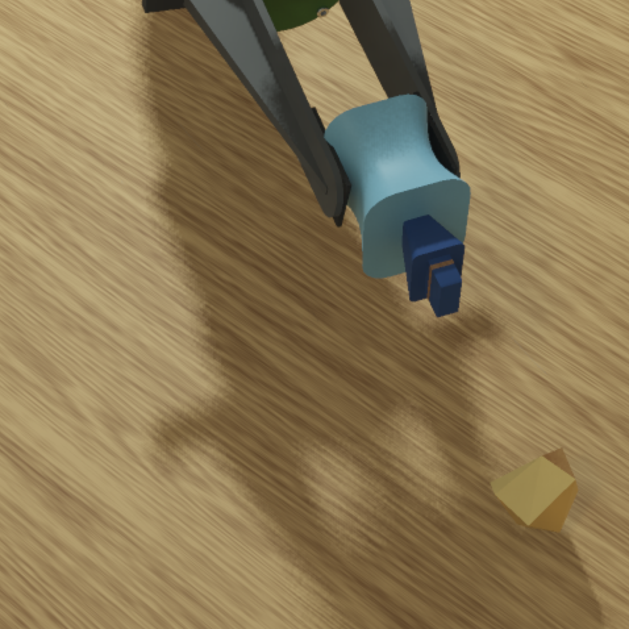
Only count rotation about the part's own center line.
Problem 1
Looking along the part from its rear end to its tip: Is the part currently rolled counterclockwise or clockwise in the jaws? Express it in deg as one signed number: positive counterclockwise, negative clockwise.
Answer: -9

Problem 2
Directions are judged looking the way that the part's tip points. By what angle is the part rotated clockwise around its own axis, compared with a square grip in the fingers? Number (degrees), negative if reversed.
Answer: 9

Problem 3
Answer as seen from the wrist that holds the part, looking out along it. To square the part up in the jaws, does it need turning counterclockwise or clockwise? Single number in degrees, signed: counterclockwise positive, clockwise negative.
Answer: 9
